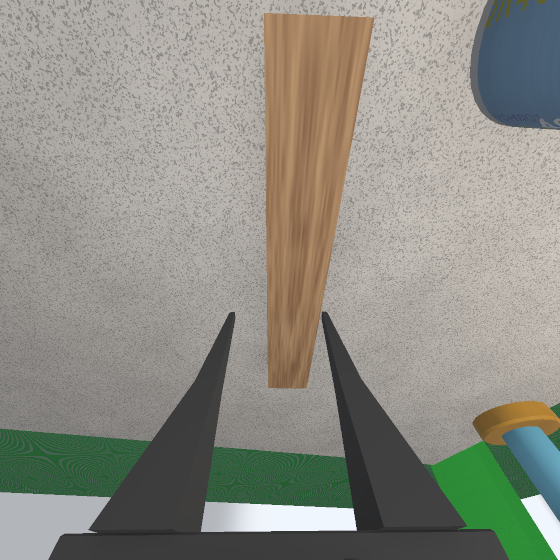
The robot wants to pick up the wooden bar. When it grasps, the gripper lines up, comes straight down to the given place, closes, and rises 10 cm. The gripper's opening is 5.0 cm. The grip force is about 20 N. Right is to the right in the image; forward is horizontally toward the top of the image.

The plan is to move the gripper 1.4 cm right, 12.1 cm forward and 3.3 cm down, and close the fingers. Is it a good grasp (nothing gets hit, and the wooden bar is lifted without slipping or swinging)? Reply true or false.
true
